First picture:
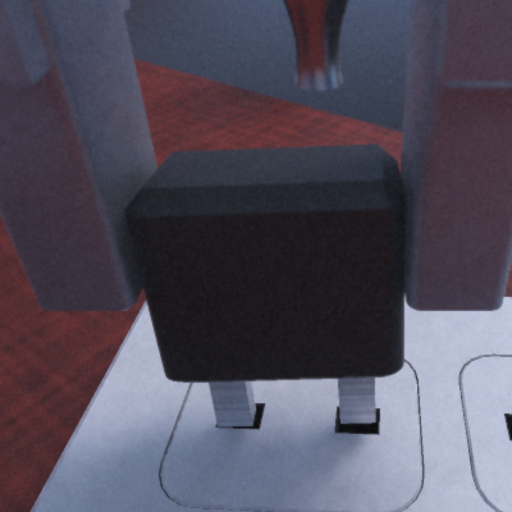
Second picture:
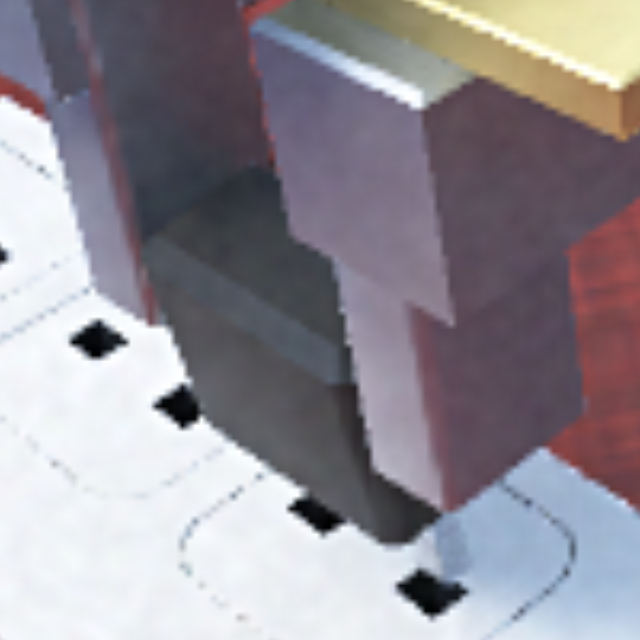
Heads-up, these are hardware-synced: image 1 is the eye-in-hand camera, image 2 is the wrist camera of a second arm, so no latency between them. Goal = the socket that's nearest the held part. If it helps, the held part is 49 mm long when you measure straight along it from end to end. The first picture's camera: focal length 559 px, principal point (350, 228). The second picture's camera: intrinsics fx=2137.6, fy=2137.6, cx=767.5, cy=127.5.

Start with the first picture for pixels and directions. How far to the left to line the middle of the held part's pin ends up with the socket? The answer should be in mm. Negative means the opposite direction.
0
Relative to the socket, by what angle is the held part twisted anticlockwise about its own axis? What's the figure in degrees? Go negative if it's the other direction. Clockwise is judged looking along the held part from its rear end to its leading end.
3
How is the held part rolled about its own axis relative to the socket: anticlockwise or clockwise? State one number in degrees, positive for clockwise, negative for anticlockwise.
-3
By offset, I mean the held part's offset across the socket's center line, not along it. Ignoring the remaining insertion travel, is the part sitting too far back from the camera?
No.
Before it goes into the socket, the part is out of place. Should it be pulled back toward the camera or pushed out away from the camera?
Pushed out
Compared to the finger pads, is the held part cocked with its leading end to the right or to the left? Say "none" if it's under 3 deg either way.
none
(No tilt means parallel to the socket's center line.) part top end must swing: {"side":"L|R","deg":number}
{"side":"R","deg":2}
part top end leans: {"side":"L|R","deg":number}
{"side":"L","deg":2}
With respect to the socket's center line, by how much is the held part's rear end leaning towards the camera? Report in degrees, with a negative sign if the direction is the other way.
-6
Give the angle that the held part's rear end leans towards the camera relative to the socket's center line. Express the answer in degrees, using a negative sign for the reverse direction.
-6
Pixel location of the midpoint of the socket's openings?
(299, 417)
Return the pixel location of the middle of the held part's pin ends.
(297, 418)
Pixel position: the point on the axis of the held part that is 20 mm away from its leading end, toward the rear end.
(287, 329)
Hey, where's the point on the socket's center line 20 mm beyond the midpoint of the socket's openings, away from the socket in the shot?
(293, 339)
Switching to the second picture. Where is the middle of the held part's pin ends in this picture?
(384, 526)
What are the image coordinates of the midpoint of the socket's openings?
(375, 548)
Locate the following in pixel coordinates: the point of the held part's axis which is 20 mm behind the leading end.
(350, 422)
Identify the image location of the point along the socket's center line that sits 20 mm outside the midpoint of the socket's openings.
(349, 433)
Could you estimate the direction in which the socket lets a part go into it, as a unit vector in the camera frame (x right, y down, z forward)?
[0.06, 0.82, 0.57]
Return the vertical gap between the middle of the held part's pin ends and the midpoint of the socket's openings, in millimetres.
2 mm
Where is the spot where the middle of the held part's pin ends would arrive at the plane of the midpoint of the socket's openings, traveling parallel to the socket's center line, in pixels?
(387, 539)
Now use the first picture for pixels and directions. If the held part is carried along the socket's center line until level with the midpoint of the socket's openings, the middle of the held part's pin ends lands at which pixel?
(298, 426)
